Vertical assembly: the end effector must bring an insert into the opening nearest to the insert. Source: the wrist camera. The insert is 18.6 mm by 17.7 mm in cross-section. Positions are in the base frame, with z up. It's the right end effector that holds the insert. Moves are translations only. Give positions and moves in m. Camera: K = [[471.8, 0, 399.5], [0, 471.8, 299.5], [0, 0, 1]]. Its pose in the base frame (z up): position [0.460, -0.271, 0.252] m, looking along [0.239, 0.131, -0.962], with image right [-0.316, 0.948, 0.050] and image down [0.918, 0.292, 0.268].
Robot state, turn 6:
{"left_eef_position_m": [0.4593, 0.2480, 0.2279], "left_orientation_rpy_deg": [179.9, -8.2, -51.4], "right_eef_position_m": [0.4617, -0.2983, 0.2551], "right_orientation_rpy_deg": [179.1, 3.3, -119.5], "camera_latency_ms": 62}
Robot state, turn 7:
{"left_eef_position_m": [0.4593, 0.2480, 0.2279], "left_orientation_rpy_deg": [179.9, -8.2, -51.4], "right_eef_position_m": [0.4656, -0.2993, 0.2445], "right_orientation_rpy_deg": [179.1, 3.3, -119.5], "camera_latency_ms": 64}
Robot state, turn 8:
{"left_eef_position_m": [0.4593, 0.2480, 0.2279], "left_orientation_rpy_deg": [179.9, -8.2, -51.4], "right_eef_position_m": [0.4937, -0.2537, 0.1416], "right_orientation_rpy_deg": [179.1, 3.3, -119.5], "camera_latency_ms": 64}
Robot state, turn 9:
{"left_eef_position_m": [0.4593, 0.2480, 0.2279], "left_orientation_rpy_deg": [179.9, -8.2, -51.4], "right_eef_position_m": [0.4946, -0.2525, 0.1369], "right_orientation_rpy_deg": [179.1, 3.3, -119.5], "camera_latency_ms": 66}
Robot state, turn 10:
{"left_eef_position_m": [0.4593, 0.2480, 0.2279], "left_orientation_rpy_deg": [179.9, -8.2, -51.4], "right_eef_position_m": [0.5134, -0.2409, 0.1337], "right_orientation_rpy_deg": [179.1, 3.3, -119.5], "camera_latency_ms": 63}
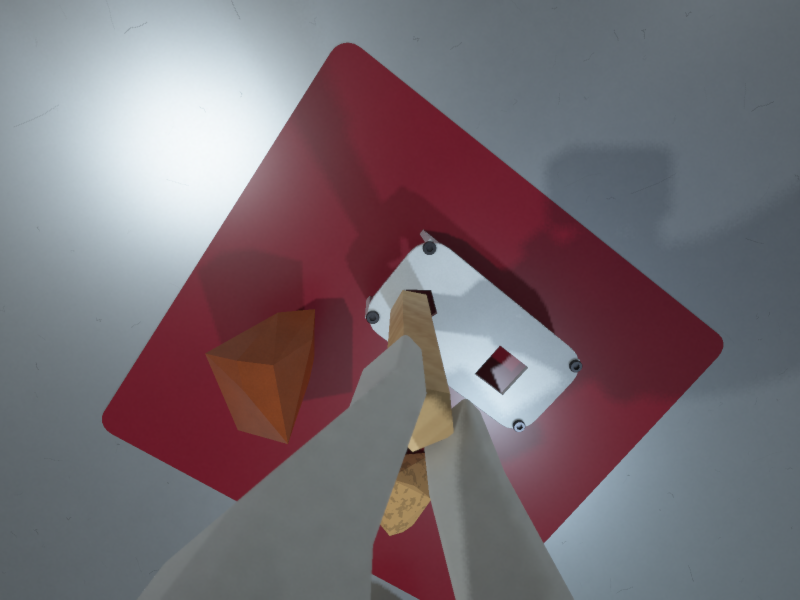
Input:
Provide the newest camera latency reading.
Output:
63 ms

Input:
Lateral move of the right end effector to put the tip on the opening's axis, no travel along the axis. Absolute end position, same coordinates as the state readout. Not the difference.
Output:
[0.5120, -0.2377, 0.1337]

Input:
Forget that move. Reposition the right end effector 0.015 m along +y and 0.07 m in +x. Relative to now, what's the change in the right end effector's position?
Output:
[0.0700, 0.0150, 0.0000]
